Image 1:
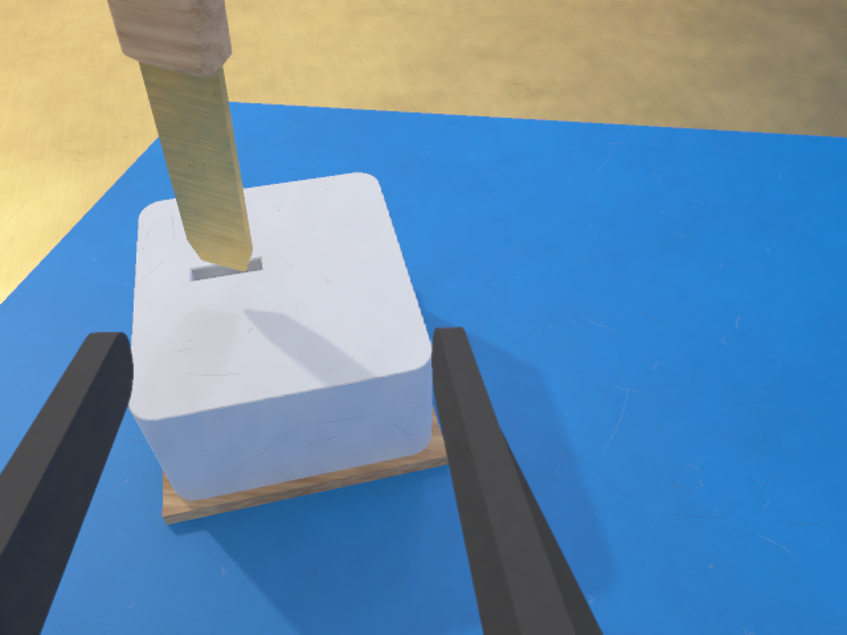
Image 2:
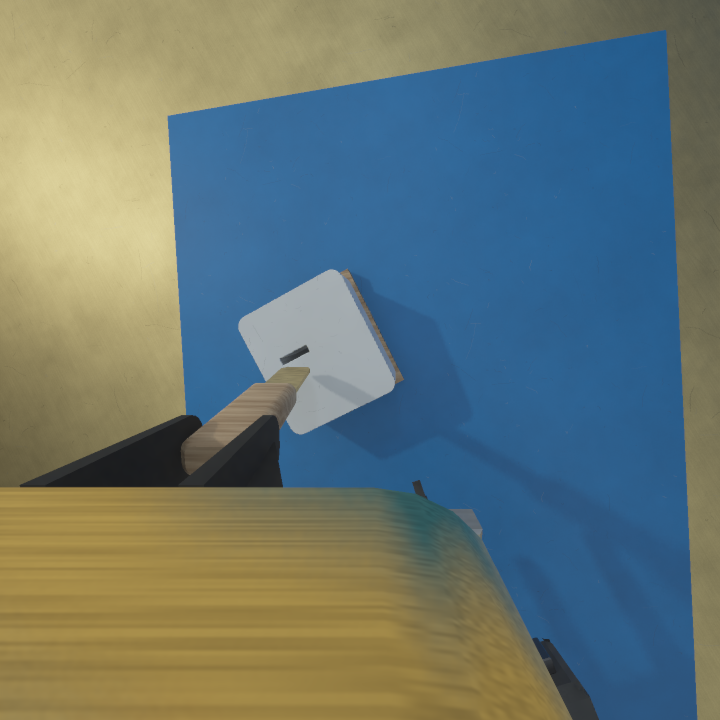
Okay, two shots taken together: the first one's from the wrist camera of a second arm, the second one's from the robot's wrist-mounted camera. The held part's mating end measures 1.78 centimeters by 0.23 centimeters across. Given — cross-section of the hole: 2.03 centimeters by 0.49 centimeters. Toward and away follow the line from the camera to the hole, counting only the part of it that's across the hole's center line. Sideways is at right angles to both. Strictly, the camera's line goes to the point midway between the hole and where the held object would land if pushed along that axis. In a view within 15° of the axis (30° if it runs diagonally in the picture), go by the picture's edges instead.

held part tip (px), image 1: (224, 264)
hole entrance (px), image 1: (226, 268)
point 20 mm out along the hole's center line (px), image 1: (211, 215)
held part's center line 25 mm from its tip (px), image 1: (209, 198)
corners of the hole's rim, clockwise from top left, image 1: (191, 269), (261, 257), (262, 268), (191, 280)
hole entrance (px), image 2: (294, 355)
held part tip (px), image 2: (297, 367)
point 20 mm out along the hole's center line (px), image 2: (285, 358)
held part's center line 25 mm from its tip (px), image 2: (290, 376)
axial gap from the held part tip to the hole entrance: 9.2 mm
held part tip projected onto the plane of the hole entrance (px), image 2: (301, 365)
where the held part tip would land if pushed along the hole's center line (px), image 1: (231, 288)

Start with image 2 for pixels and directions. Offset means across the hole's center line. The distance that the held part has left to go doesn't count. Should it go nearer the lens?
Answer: No

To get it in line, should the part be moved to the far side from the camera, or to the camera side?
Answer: To the far side from the camera, 1.8 mm.

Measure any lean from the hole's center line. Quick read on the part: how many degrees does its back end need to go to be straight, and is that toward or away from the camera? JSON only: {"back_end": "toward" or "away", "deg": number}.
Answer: {"back_end": "away", "deg": 4}

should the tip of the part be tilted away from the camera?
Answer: no

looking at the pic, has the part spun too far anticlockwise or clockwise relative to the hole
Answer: clockwise

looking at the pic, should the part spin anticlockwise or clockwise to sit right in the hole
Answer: anticlockwise

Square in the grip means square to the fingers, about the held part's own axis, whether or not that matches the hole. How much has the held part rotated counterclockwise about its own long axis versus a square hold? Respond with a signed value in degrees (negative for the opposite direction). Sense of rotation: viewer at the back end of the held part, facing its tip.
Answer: -1

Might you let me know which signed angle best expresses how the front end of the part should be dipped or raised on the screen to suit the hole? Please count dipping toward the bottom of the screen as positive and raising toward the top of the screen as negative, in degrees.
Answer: +6°

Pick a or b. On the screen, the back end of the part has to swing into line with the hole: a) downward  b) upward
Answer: b

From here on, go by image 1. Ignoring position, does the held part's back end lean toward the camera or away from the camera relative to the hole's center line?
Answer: toward
